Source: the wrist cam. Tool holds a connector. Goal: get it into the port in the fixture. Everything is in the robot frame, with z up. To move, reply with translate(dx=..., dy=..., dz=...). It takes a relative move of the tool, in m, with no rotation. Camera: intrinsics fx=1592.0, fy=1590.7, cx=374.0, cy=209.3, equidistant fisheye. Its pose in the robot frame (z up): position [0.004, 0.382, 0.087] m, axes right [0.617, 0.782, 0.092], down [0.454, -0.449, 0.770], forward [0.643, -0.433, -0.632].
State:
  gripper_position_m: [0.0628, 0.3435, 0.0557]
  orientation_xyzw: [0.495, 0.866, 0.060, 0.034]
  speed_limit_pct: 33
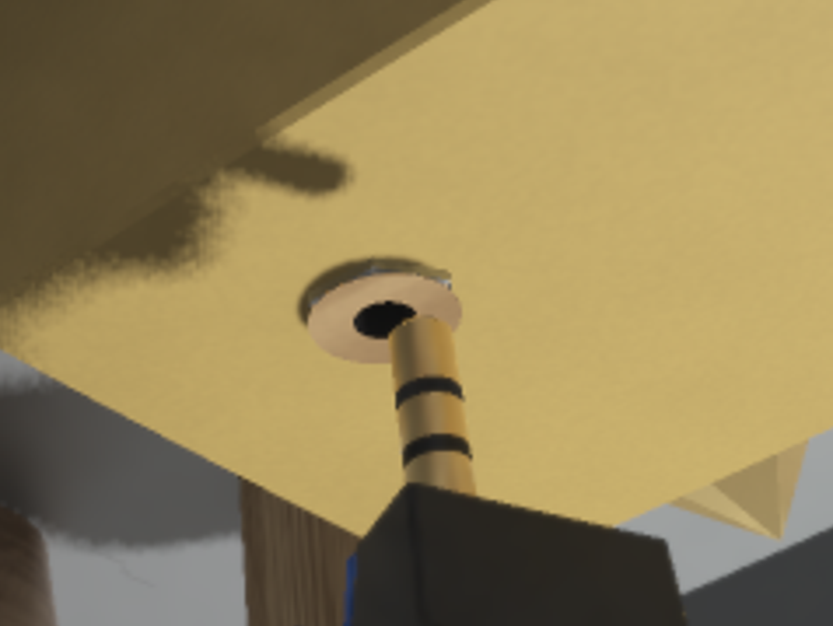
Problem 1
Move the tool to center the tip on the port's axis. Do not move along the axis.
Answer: translate(dx=0.0075, dy=-0.0072, dz=0.0000)
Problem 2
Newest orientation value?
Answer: [0.495, 0.866, 0.060, 0.034]
